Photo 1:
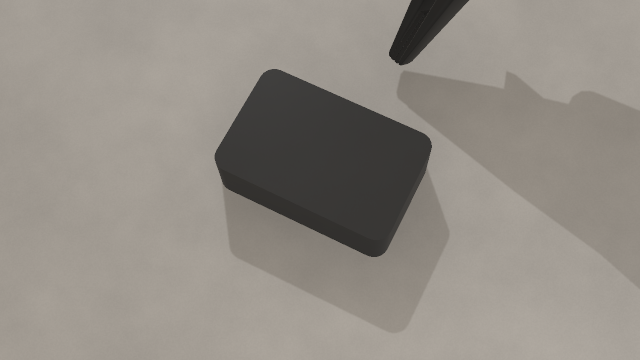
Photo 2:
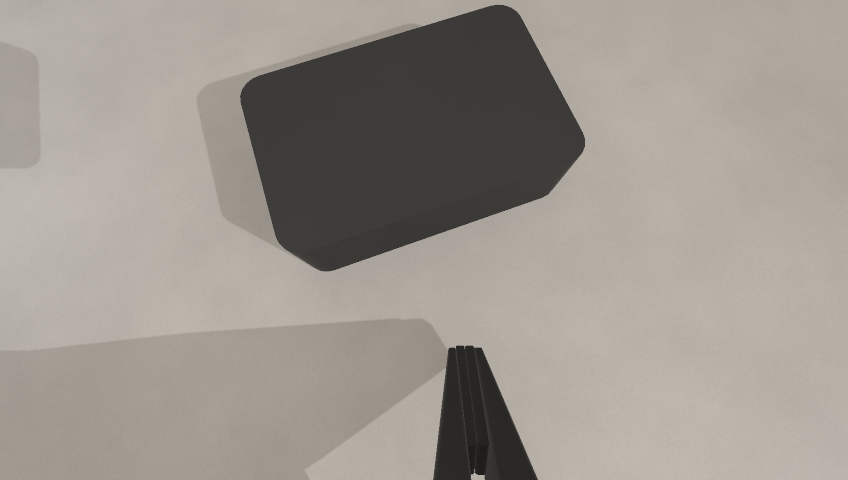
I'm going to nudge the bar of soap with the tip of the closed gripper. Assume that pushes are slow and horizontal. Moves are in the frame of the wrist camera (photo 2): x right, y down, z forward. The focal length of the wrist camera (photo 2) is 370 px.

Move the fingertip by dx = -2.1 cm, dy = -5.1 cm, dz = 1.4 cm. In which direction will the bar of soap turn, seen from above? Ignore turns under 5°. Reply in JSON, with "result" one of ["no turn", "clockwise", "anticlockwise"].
{"result": "clockwise"}

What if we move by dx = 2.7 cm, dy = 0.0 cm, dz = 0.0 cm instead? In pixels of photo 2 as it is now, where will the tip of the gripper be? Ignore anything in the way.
(556, 359)

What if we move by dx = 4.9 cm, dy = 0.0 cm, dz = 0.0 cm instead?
(635, 359)

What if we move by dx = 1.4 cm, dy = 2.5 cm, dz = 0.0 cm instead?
(512, 446)
